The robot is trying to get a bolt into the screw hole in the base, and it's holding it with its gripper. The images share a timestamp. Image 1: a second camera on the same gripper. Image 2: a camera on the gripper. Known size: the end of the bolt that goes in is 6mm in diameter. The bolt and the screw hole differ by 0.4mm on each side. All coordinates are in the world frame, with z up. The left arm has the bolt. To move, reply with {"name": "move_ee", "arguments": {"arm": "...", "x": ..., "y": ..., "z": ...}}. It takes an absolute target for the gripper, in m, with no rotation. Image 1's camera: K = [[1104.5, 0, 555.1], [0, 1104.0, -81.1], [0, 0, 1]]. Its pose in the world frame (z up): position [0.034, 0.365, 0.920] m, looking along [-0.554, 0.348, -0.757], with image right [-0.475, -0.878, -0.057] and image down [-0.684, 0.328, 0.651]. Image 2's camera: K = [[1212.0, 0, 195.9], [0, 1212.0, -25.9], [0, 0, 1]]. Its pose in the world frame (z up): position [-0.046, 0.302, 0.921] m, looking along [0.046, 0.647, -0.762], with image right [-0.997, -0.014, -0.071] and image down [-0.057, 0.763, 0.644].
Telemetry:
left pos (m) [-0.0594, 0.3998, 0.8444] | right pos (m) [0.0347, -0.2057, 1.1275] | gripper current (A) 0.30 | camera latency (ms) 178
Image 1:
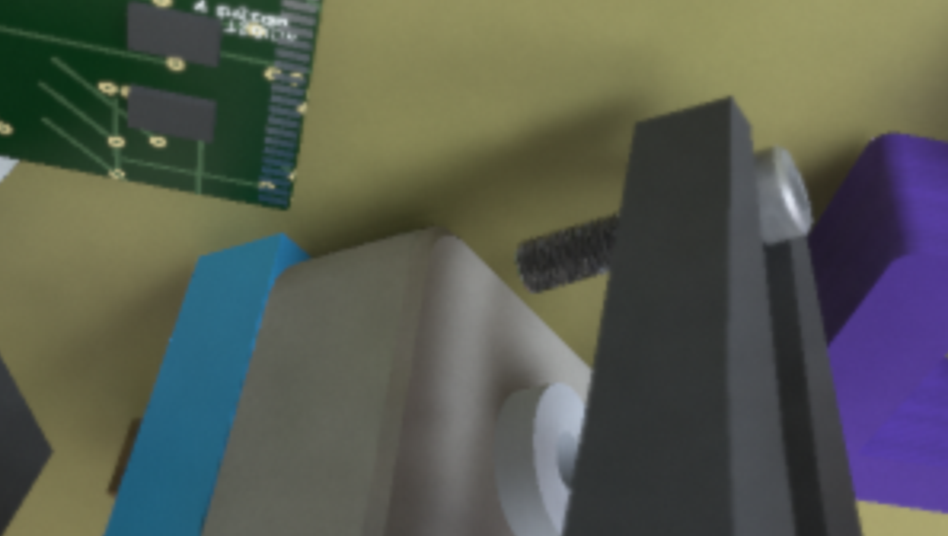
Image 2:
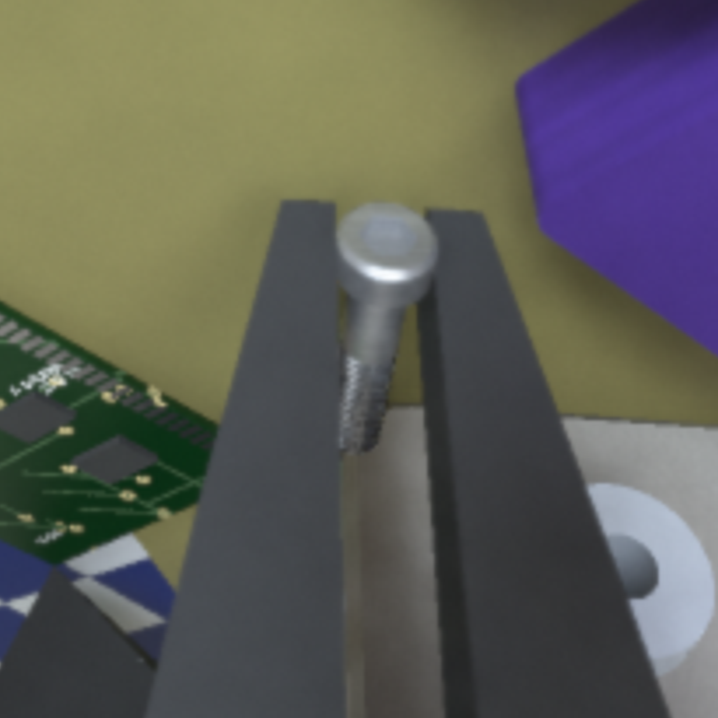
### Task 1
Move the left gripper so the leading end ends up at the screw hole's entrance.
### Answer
{"name": "move_ee", "arguments": {"arm": "left", "x": -0.0892, "y": 0.4099, "z": 0.8519}}
